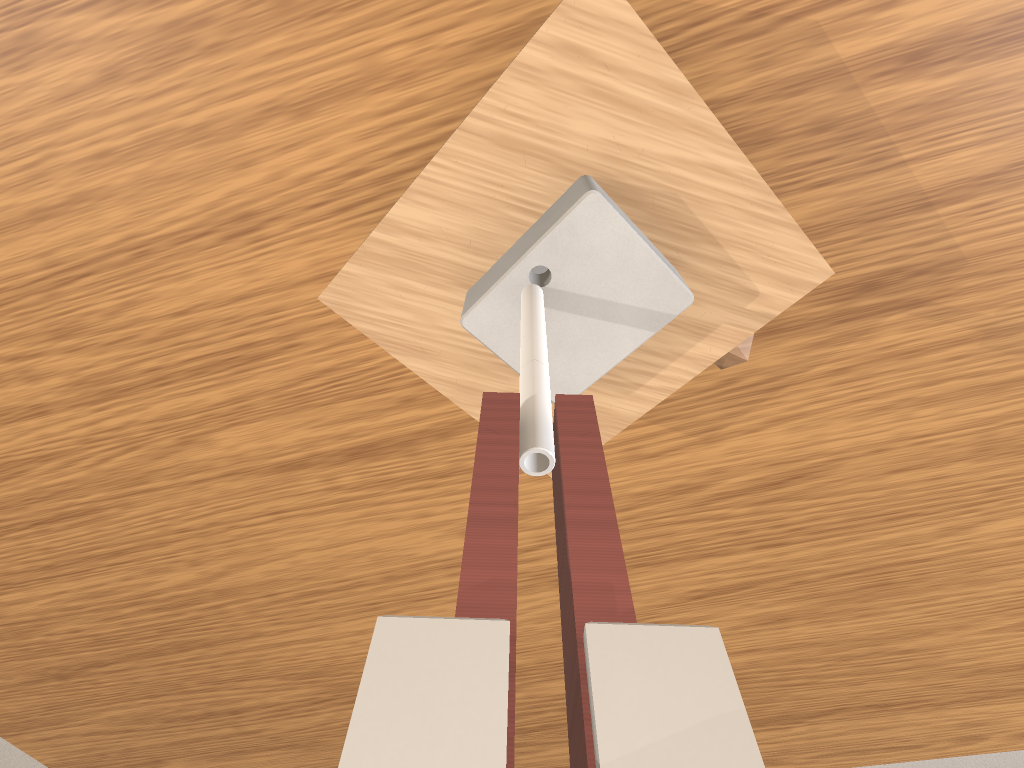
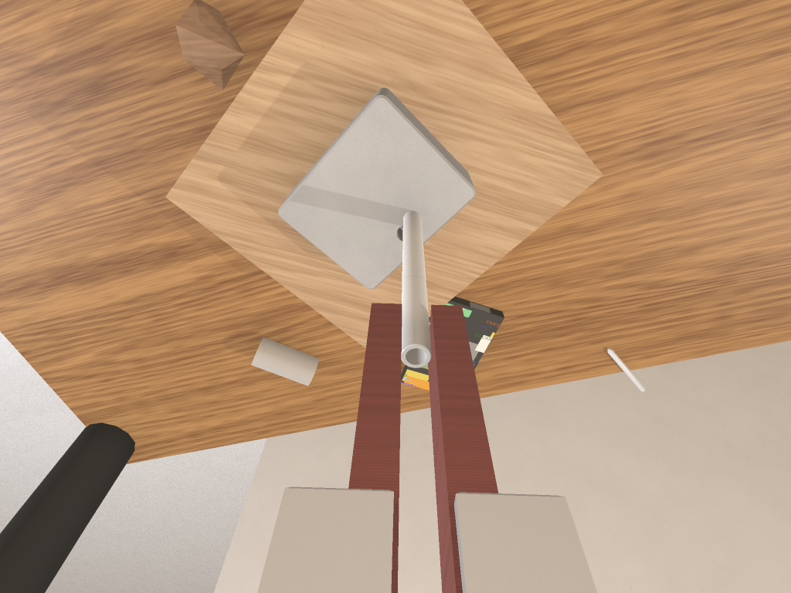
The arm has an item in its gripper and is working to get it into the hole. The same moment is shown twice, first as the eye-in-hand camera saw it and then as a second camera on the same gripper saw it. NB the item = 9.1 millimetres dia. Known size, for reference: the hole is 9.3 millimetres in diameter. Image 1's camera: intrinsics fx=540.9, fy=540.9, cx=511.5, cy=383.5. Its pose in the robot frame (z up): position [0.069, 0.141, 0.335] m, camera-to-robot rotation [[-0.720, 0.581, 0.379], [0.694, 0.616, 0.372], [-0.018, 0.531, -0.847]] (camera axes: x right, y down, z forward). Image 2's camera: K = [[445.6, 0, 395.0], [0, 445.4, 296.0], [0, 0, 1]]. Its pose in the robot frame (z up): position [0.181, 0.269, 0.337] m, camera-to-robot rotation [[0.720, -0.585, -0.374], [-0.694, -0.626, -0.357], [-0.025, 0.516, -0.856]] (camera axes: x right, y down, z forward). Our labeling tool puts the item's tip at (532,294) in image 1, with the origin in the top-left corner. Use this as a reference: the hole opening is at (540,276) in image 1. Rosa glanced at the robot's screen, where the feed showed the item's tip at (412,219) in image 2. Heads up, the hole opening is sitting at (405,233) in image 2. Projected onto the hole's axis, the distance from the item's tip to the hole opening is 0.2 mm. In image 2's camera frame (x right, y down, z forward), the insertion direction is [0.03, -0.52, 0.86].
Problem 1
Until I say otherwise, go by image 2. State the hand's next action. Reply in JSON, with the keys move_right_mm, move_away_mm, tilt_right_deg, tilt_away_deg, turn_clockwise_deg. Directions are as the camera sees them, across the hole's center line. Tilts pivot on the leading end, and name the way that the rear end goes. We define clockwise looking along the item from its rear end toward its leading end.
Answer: {"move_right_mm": -3.2, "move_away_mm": 7.7, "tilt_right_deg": 0, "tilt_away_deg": 0, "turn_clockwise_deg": 0}
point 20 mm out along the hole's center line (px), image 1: (541,295)
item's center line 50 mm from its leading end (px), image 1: (533,351)
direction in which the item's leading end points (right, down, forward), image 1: [0.02, -0.52, 0.85]
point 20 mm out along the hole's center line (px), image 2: (405,250)
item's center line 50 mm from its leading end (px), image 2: (413,265)
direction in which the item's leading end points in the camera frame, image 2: [0.02, -0.52, 0.85]
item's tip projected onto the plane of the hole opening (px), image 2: (412,219)
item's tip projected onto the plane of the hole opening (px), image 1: (532,294)
